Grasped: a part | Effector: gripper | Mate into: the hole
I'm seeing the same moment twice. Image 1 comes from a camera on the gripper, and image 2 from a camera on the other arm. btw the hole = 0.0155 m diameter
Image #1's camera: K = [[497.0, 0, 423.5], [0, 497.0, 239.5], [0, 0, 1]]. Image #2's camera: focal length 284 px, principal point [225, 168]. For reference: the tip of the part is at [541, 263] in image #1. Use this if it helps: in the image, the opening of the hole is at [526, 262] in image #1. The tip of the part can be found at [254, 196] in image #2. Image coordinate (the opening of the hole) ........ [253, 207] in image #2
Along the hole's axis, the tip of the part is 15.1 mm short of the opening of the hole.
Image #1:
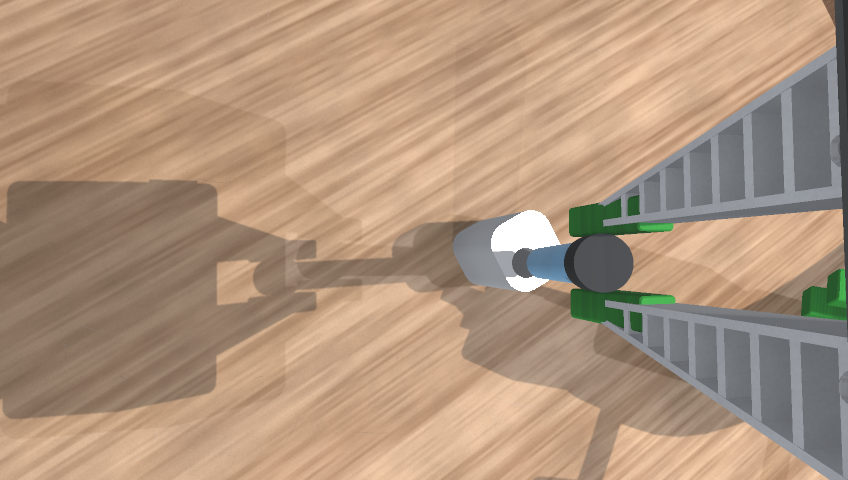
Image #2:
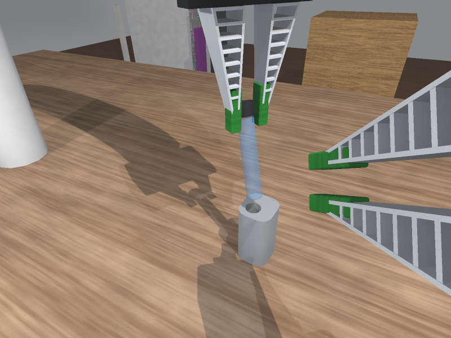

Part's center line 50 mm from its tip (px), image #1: [569, 263]
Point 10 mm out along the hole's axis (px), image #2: [253, 200]
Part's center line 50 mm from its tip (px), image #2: [248, 146]
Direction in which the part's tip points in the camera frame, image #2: [0.14, 0.93, 0.34]
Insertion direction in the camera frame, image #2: [0.02, 0.83, 0.56]
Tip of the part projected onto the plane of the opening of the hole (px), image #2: [253, 208]
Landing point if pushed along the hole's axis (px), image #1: [527, 262]
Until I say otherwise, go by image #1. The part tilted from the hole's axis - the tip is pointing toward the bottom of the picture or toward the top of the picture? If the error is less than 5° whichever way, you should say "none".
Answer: none
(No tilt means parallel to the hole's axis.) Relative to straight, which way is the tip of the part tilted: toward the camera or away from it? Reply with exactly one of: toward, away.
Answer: away
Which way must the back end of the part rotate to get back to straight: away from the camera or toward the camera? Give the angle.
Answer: Away from the camera, 16°
